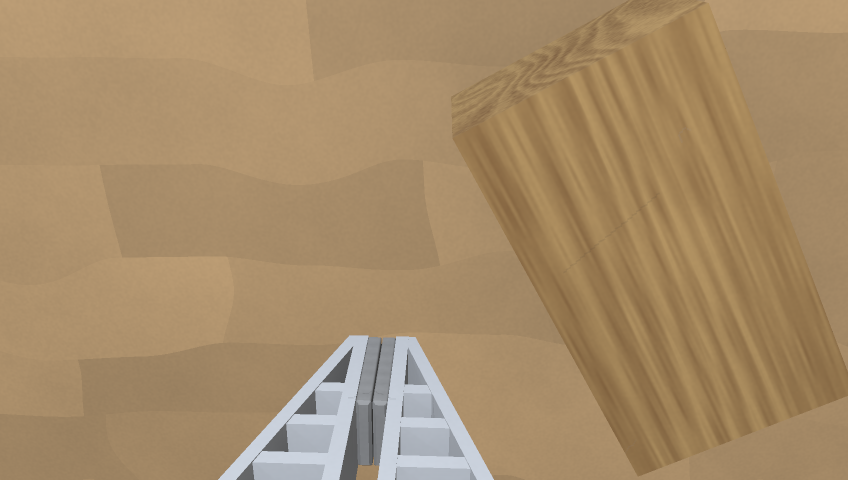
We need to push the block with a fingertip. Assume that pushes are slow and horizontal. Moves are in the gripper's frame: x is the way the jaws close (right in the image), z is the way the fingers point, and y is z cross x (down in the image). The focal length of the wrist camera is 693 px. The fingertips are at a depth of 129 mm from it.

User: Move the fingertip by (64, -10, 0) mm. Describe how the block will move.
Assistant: It slides, and turns counterclockwise by about 45° (seen from above).
